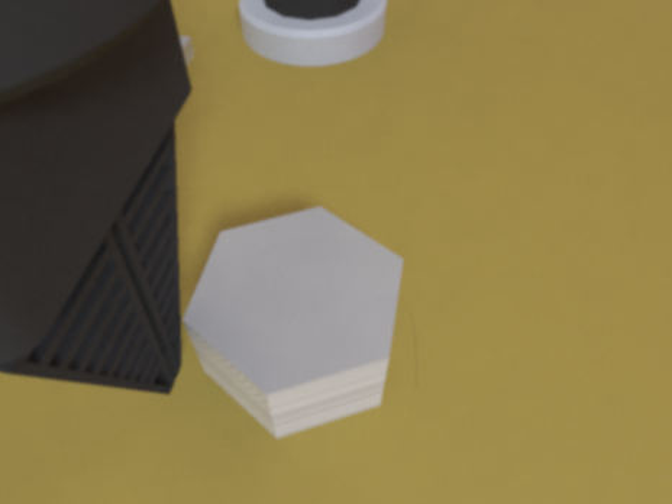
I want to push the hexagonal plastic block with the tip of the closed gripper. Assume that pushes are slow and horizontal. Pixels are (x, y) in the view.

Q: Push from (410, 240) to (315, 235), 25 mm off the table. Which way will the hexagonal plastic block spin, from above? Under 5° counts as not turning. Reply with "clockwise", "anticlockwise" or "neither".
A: anticlockwise
